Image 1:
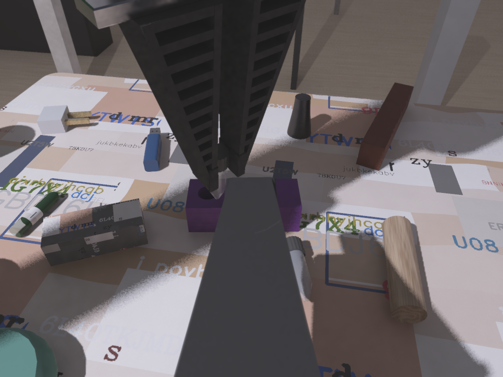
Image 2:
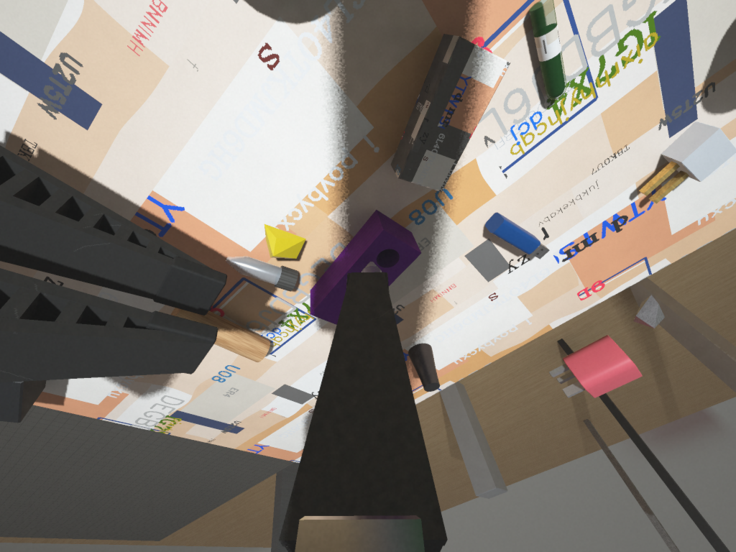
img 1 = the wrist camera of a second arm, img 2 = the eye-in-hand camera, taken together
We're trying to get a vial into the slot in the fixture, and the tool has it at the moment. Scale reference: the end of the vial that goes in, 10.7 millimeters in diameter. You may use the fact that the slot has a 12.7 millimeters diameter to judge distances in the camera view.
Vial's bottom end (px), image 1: [217, 197]
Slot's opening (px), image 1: [207, 192]
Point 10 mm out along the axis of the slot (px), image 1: [206, 180]
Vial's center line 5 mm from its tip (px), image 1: [216, 192]
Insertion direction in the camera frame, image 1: [-0.01, 0.75, 0.66]
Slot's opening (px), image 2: [387, 258]
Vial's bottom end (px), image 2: [371, 263]
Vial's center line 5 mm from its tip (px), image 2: [371, 269]
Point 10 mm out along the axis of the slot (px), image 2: [391, 270]
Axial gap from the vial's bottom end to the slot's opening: 2.4 mm
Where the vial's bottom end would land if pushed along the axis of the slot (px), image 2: [370, 260]
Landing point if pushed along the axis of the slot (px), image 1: [217, 200]

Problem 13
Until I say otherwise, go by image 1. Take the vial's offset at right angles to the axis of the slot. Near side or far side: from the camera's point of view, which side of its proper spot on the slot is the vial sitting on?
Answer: Near side
